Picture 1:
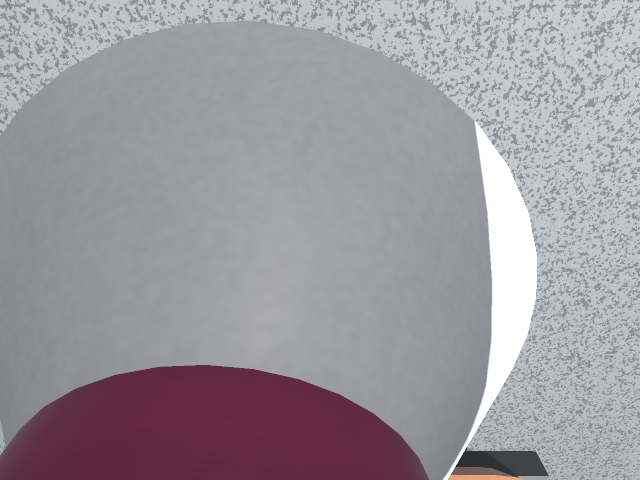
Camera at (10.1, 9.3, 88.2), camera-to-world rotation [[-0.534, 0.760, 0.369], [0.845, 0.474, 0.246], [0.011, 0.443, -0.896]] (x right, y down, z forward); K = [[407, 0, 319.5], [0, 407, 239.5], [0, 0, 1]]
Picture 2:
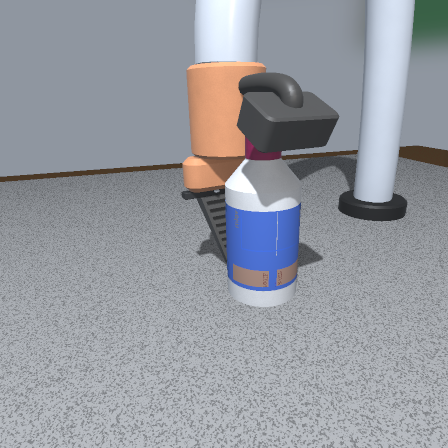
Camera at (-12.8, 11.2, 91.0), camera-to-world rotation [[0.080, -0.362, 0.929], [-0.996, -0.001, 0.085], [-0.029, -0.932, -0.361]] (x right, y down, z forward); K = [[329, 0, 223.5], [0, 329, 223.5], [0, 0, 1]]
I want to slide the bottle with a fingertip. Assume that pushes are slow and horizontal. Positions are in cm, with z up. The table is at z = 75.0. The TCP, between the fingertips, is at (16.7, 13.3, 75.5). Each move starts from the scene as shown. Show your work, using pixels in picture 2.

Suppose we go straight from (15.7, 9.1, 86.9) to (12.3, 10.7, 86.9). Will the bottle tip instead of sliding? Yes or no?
Center of mass: (262, 228)
Path: (276, 147) to (258, 154)
The push is 11.9 cm up, and the edge of the base is 3.0 cm past the center of mass.
Tipping takes table friction over about 0.3, and most tables have more.
Answer: Yes

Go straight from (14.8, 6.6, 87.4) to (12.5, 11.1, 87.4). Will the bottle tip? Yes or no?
Center of mass: (262, 228)
Path: (309, 142) to (253, 147)
The push is 12.4 cm up, and the edge of the base is 3.0 cm past the center of mass.
Tipping takes table friction over about 0.2, and most tables have more.
Answer: Yes
